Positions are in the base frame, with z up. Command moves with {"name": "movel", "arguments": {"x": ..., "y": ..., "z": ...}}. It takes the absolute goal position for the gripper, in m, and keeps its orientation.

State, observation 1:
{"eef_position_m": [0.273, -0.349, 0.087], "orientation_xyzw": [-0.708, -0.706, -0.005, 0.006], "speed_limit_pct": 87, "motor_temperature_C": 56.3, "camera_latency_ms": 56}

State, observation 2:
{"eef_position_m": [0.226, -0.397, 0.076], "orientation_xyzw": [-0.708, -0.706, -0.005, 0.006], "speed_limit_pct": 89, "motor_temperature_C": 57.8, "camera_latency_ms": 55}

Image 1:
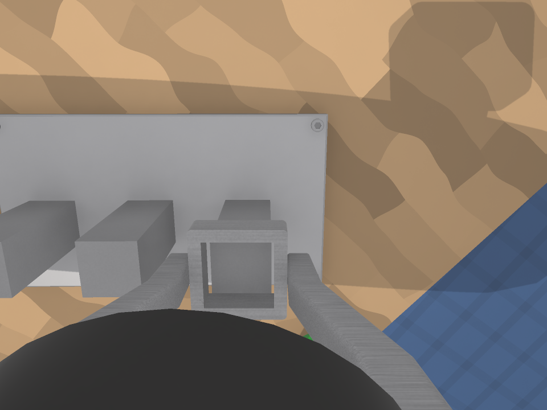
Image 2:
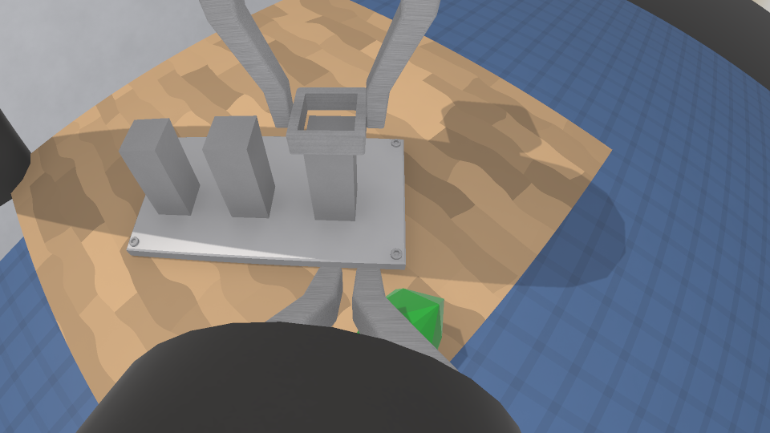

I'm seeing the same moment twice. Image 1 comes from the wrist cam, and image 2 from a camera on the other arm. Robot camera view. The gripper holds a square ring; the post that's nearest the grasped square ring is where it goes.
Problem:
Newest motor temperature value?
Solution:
57.8 C
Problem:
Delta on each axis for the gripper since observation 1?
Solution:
[-0.047, -0.048, -0.011]
